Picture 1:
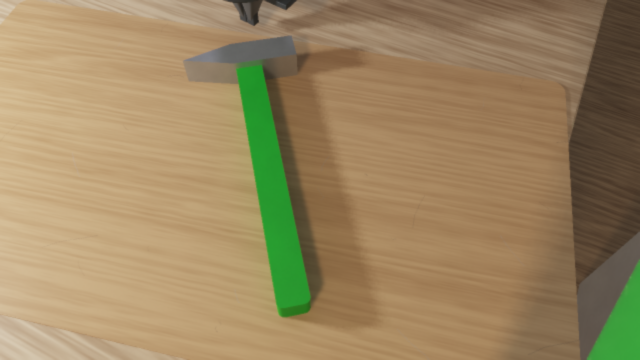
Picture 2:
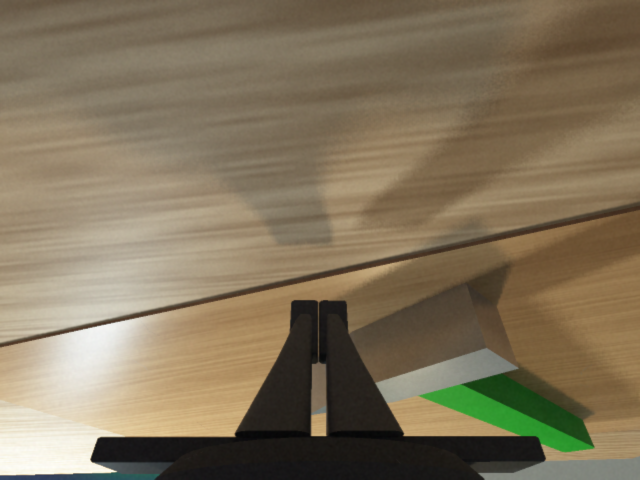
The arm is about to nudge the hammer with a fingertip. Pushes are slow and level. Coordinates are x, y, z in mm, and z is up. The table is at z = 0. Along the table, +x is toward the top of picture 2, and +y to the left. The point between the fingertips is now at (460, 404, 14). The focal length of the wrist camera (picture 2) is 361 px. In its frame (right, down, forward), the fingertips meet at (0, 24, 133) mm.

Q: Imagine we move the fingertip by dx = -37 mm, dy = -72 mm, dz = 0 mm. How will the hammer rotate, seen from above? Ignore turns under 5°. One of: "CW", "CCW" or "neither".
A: CW

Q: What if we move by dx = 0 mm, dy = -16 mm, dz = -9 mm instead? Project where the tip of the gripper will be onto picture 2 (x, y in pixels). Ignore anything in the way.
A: (360, 284)

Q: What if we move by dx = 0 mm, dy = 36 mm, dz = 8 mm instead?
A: (216, 326)
